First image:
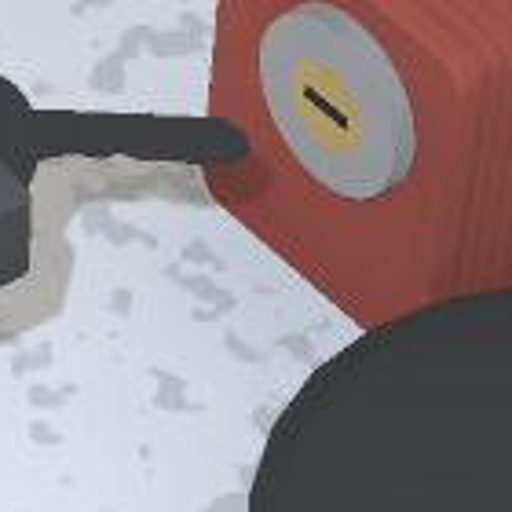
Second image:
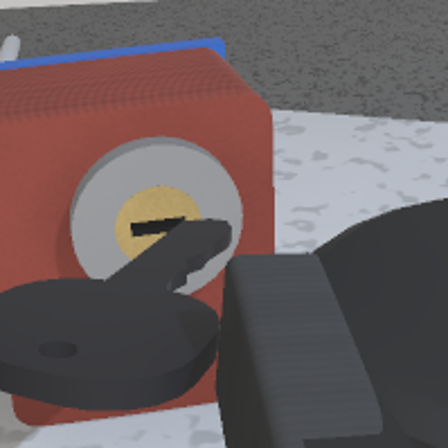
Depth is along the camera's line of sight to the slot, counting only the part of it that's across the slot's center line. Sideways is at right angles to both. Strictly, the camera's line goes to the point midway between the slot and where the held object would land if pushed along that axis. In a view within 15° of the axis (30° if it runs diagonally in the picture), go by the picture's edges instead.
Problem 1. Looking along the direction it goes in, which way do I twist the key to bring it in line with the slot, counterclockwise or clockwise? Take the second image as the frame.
Twist it 4° counterclockwise.

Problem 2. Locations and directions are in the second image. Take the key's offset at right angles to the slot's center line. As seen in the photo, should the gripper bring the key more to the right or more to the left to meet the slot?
It should bring it more to the left.

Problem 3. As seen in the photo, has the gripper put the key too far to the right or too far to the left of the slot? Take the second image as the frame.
It has put it too far to the right.

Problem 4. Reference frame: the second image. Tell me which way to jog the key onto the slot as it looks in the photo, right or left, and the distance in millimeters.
Left, 8 millimeters

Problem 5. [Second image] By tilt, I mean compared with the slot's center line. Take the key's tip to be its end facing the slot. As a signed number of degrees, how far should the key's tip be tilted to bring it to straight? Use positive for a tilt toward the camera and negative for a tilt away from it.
+22°

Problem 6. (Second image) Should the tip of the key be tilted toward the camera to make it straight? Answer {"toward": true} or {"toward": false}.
{"toward": true}

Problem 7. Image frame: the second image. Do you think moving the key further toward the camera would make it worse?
Yes

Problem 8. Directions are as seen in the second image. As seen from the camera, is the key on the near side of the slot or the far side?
near

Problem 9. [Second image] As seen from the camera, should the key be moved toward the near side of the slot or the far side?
far

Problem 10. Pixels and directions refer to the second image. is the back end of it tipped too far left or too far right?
left
